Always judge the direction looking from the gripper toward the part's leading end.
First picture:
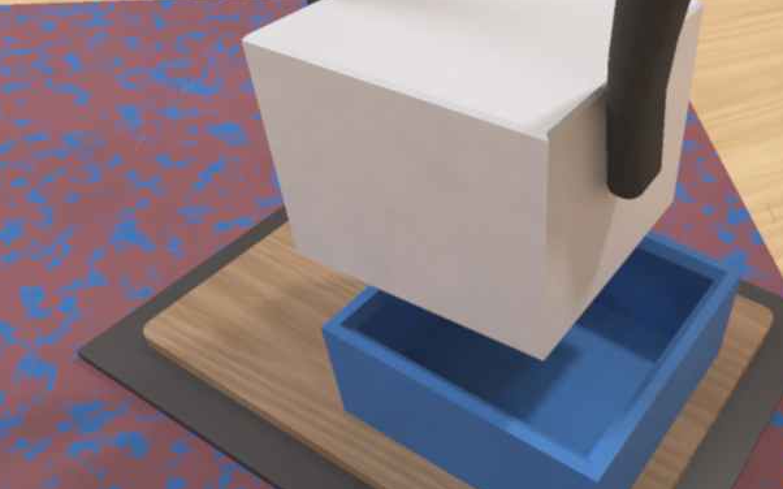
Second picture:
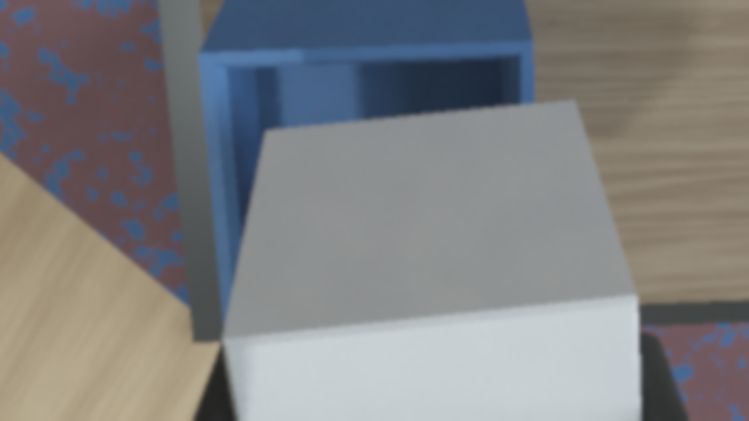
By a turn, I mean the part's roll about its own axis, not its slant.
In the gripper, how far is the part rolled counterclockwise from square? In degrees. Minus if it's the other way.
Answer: 4.4
